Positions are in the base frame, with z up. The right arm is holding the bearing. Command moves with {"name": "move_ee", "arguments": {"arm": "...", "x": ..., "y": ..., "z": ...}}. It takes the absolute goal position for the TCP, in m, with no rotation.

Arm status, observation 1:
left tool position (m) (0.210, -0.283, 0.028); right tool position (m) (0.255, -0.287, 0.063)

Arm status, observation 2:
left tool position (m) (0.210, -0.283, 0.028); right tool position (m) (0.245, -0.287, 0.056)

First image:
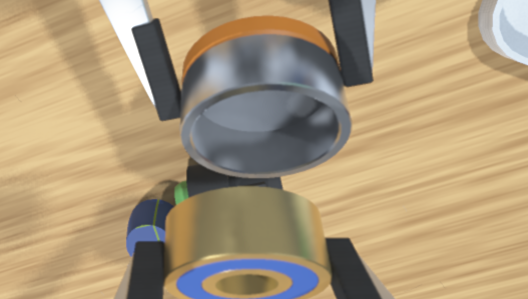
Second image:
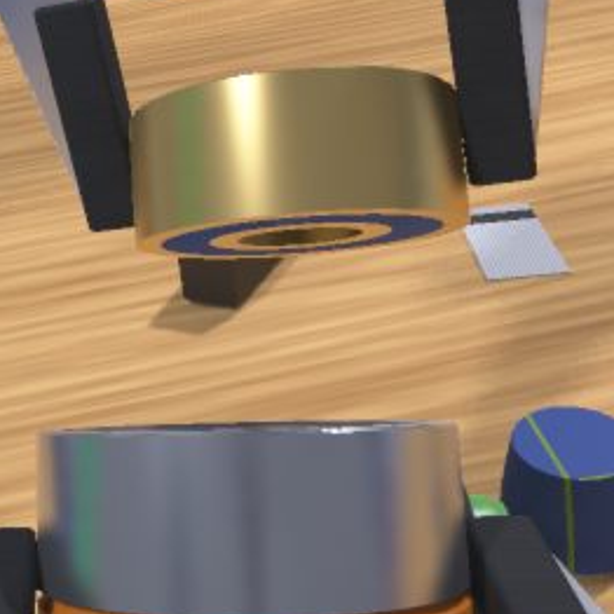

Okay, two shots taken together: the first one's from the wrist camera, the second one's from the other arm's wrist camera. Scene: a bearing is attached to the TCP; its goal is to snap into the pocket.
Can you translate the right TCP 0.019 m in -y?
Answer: {"name": "move_ee", "arguments": {"arm": "right", "x": 0.245, "y": -0.306, "z": 0.056}}
